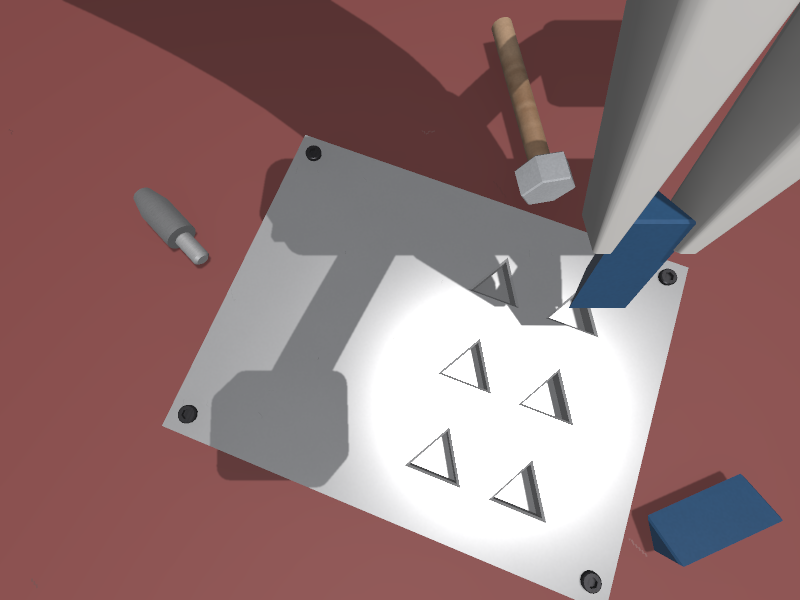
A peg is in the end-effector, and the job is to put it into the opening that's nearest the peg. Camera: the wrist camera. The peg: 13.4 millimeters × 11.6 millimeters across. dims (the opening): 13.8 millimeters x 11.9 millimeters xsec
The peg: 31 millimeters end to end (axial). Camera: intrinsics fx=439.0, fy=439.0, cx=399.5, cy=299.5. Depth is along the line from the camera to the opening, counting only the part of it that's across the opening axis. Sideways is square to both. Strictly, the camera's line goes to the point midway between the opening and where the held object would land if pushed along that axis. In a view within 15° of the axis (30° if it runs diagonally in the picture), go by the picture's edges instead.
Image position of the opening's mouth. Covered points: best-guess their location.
(576, 313)
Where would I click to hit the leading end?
(592, 295)
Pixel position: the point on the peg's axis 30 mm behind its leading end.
(653, 209)
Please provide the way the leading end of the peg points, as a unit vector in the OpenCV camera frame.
[0.00, 0.52, 0.86]
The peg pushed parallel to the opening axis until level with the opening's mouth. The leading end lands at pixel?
(559, 314)
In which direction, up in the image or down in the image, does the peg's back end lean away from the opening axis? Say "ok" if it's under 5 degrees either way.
up
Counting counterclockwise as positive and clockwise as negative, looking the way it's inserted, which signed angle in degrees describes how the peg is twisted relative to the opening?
21°
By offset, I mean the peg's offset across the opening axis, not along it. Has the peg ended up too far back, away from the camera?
No
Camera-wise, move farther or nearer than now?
Farther
